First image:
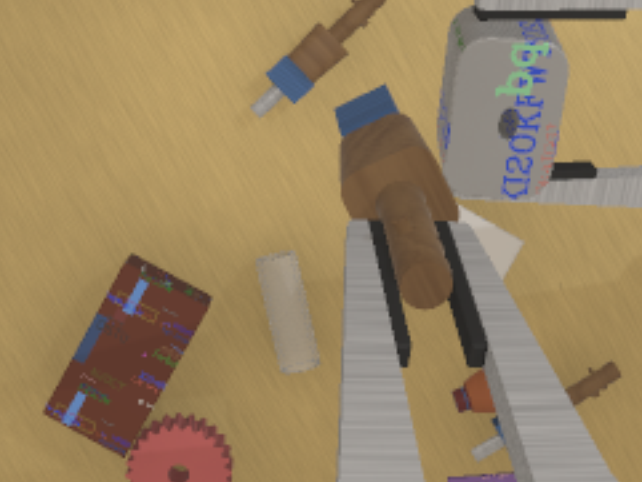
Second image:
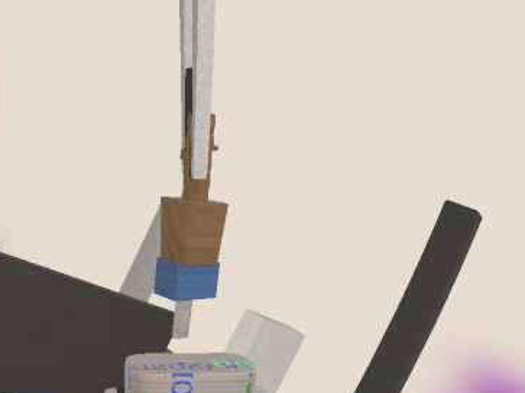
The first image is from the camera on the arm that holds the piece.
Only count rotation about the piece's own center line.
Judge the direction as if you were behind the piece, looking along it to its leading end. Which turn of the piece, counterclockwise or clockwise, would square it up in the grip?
Clockwise

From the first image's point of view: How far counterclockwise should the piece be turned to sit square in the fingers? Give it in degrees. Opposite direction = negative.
-29
